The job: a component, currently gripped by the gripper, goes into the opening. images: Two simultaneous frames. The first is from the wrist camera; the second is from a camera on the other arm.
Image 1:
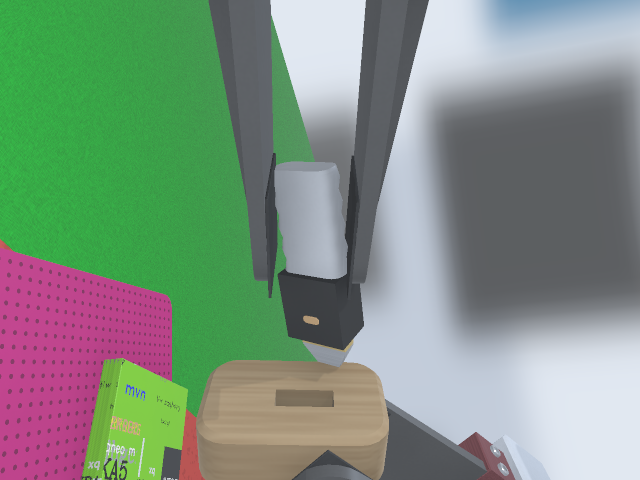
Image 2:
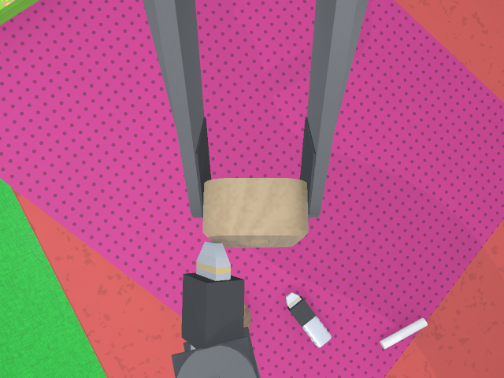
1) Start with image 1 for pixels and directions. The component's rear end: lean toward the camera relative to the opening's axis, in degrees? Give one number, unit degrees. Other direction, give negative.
0
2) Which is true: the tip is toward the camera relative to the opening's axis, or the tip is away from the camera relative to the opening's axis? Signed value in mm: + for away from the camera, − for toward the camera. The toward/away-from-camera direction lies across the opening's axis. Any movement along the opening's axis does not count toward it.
15
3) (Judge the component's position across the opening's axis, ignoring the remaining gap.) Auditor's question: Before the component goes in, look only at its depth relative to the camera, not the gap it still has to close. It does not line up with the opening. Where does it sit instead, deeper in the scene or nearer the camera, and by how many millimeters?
Deeper in the scene, 15 mm
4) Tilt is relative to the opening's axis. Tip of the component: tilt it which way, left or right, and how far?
10° to the left
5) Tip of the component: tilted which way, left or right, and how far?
10° to the right
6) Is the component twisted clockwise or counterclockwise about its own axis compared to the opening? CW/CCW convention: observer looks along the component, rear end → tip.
Clockwise
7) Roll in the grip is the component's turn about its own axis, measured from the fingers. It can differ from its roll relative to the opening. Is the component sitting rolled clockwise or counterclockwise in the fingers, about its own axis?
Clockwise
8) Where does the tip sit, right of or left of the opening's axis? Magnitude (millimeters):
Right, 7 mm
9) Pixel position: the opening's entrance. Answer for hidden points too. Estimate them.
(304, 398)
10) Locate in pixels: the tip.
(330, 361)
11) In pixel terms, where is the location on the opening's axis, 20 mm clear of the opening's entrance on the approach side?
(307, 333)
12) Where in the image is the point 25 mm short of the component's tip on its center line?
(319, 285)
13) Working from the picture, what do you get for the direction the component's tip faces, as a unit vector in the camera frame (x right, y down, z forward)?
[0.12, 0.92, 0.38]
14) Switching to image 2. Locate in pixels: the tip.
(213, 242)
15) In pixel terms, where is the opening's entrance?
(259, 241)
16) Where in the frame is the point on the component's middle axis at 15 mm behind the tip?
(212, 291)
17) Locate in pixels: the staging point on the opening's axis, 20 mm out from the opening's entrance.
(260, 305)
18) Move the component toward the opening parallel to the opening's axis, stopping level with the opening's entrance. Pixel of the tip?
(213, 239)
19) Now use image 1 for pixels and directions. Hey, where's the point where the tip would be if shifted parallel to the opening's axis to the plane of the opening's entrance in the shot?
(330, 364)
